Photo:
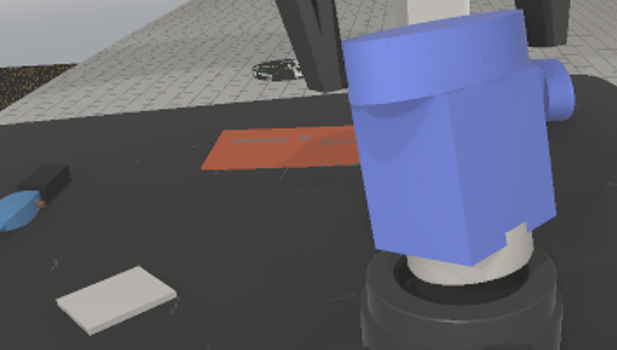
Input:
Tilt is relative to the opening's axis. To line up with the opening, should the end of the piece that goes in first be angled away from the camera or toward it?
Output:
away

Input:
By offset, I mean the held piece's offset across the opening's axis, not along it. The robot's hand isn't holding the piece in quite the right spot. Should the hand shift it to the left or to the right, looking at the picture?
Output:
It should shift it to the left.

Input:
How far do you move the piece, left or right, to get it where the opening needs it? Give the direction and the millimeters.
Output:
2 mm left

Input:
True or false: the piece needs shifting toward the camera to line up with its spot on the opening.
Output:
False

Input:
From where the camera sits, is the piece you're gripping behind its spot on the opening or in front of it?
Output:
In front

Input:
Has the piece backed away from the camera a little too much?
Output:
No

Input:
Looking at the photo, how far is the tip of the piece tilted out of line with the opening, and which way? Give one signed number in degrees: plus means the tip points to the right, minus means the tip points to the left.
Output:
8°
